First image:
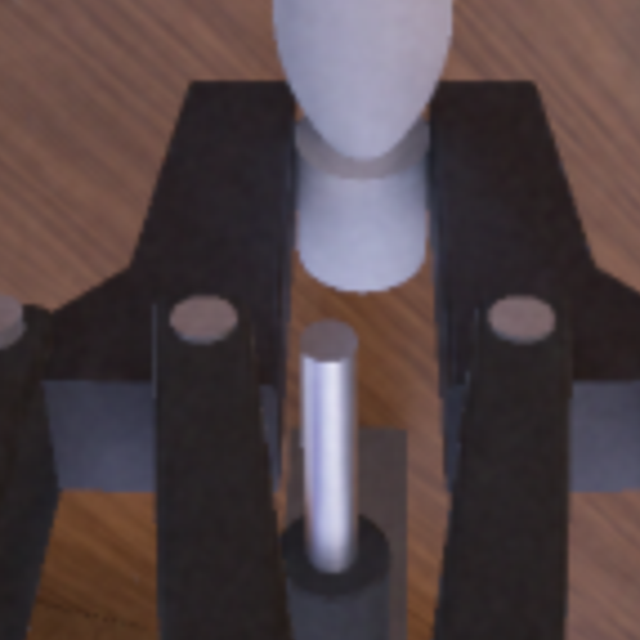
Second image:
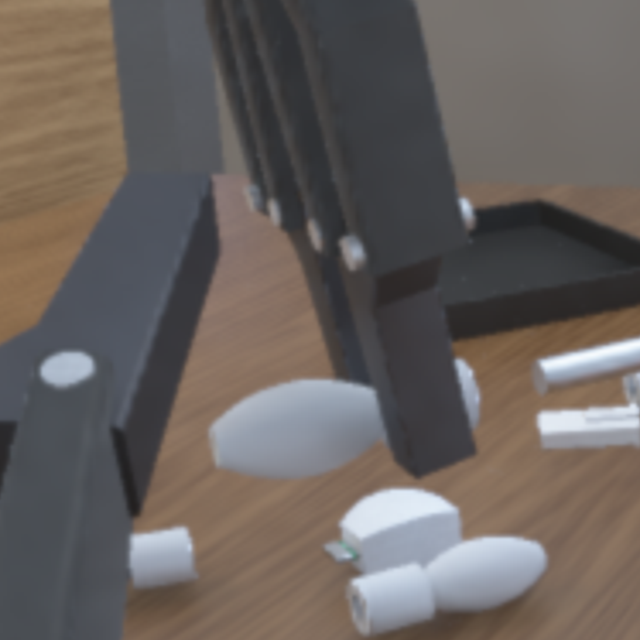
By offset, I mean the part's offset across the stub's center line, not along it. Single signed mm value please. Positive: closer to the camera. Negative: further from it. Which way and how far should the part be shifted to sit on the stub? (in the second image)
3.5

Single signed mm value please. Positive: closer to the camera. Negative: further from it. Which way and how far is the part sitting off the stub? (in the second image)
-3.5

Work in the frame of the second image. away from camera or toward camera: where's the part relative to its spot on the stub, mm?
away from camera, 3.5 mm
